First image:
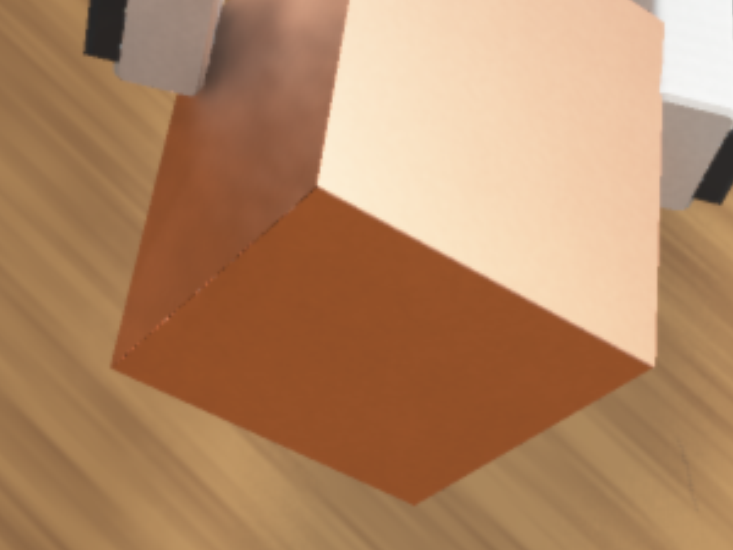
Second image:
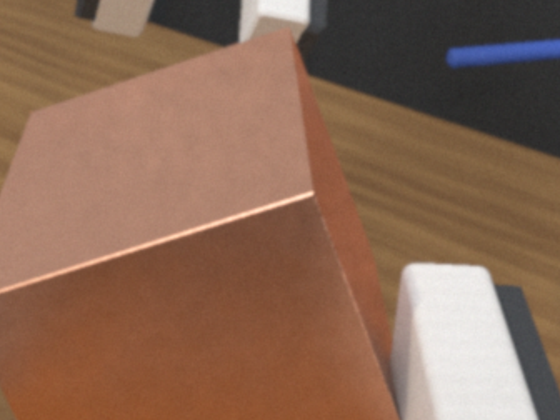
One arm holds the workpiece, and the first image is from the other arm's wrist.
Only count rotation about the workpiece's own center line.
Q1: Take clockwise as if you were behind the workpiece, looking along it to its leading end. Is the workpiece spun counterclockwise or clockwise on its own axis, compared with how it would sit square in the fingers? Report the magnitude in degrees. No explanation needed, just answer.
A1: counterclockwise, 23°
